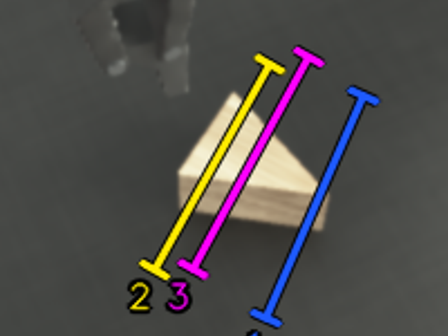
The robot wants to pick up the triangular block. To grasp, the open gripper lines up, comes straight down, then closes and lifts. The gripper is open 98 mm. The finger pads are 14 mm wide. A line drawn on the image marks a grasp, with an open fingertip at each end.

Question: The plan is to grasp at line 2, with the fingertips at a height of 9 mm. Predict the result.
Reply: It's held firmly, and lifts cleanly.
